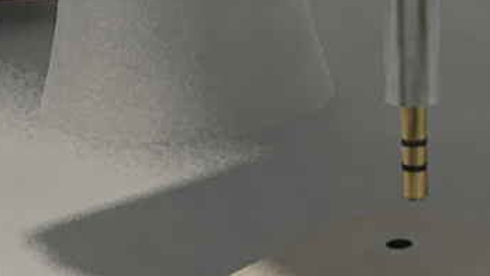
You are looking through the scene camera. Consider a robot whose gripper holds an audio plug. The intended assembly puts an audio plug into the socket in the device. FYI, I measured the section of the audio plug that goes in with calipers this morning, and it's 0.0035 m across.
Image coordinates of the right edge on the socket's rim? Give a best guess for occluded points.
[412, 243]
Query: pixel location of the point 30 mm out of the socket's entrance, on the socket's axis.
[391, 34]
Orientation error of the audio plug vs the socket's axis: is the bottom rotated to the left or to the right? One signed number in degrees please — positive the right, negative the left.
-1
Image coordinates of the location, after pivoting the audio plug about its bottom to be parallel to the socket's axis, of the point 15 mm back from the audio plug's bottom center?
[411, 92]
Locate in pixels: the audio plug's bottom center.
[415, 197]
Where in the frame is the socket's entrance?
[399, 244]
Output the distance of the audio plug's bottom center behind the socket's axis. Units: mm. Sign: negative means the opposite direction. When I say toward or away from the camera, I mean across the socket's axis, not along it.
-1.3
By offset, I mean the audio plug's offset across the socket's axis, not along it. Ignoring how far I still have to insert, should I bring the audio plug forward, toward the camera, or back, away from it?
I should bring it back.
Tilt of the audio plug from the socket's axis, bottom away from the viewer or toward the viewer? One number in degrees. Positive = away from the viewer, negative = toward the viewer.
-1
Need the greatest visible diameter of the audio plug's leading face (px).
18 px
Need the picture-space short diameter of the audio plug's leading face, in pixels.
6 px
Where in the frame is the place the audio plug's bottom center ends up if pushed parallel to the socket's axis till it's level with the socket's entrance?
[416, 247]
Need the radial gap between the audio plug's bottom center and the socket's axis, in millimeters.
2.8 mm
